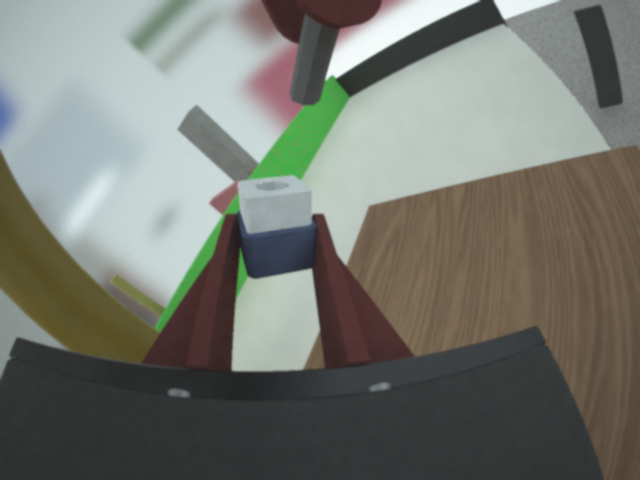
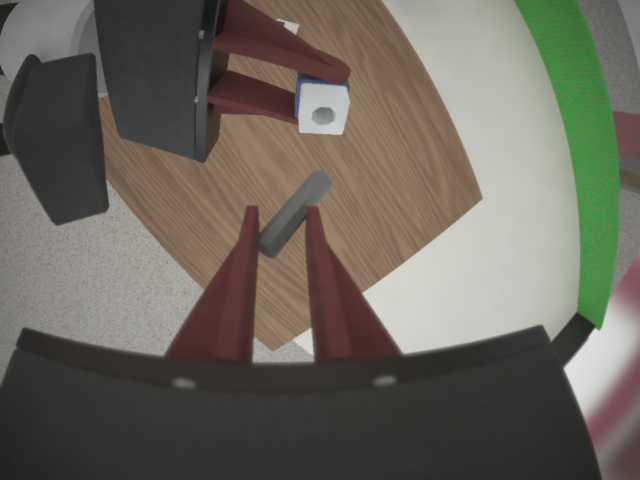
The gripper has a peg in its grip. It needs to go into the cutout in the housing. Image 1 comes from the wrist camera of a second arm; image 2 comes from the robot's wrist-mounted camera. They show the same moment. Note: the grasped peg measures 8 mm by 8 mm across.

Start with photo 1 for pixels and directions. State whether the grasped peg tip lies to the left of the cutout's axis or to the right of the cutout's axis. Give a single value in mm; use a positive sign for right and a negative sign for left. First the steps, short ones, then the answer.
Tip at (304, 98), cutout at (272, 185)
Gap along the axis ≈ 24.8 mm
Pushed straight in, it lands at (304, 182)
Its miss has a component of 32.5 px right
Scale that way ≈ 3.43 px/mm
Offset = 32.5 / 3.43 = 9.5 mm
Final answer: 9.5
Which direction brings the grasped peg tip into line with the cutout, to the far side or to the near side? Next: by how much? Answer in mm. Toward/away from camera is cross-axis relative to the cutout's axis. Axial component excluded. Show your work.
Photo 1: tip at (304, 98), cutout at (272, 185)
Photo 2: tip at (322, 178), cutout at (323, 116)
Let g be the gap along the axis, d the offset away from photo 1's camera, and s the offset to the right in photo 1
s ≈ 9.5 mm
In photo 1 it looks 24.1 mm out along the axis: 0.96 g + 0.28 d - 0.02 s = 24.1
In photo 2 it looks -2.9 mm across the axis (right is positive): 0.89 d - 0.46 s = -2.9
Solving: g = 24.8 mm, d = 1.7 mm
Final answer: Near side, 1.7 mm
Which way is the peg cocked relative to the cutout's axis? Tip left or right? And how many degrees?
Left, 8°
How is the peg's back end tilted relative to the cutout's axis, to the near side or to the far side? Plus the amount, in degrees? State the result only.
Near side, 34°
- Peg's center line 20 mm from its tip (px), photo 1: (319, 32)
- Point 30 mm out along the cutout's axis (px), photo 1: (269, 80)
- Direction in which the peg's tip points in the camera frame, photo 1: [-0.20, 0.49, 0.85]
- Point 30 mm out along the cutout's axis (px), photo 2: (329, 172)
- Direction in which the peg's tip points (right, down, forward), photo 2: [0.53, -0.72, 0.45]
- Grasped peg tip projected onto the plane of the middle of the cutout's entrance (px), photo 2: (318, 134)
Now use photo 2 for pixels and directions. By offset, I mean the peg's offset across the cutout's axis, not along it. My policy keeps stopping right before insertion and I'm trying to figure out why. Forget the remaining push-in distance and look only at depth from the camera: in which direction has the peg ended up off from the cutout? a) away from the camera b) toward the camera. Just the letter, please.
a
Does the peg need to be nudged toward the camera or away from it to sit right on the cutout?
Toward it
